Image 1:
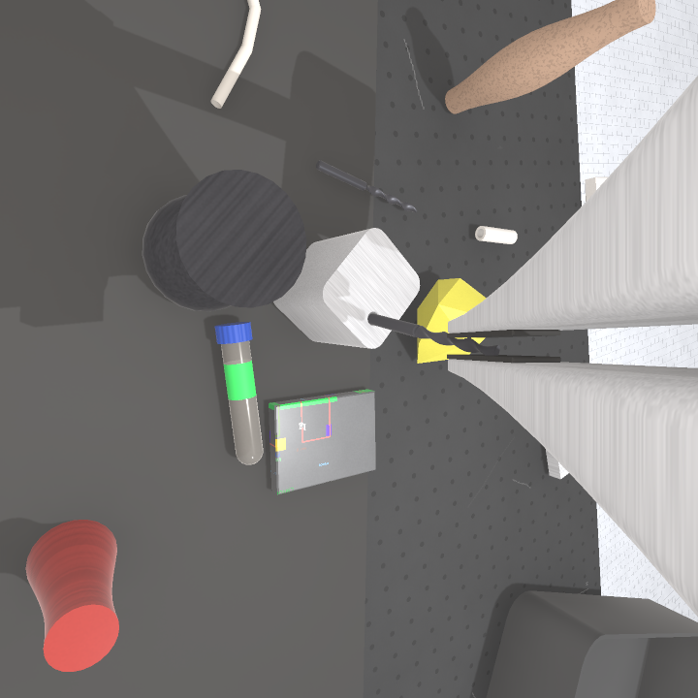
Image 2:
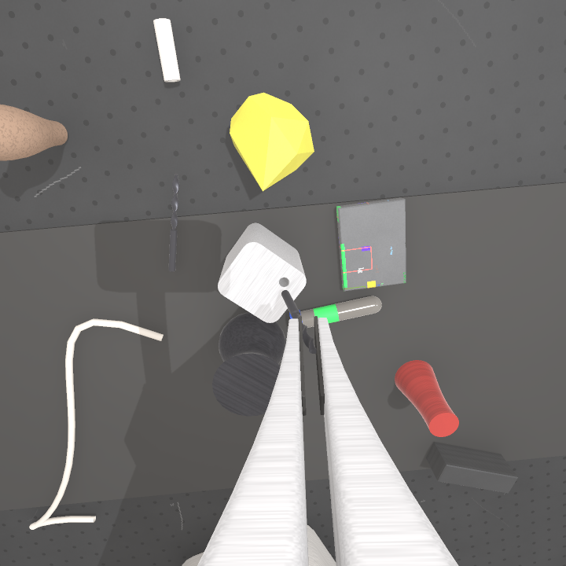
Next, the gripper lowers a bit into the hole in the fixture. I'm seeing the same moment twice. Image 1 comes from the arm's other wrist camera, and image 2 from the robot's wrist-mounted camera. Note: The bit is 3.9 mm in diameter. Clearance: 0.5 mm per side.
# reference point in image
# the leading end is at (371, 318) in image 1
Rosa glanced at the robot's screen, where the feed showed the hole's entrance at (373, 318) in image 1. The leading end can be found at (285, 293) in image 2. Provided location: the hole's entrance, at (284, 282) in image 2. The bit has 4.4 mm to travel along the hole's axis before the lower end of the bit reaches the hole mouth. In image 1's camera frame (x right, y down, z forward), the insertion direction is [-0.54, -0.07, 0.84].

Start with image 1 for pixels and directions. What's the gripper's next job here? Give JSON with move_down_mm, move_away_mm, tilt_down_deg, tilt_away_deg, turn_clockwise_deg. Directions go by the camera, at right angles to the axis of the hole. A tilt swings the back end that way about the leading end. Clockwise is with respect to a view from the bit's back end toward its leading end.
{"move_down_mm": -0.1, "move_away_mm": 4.0, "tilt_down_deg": -8, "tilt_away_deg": 0, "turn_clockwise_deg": 0}

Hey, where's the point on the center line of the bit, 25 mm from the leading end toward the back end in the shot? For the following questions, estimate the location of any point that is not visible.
(418, 331)

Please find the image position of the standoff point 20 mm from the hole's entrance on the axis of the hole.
(409, 319)

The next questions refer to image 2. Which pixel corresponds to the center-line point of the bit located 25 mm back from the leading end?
(296, 315)

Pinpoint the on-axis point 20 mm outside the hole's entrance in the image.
(286, 298)

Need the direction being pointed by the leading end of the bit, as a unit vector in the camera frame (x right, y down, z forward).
[-0.18, -0.33, 0.93]

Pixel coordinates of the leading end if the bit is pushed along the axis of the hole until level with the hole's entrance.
(284, 290)

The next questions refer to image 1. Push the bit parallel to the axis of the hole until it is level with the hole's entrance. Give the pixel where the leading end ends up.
(364, 318)
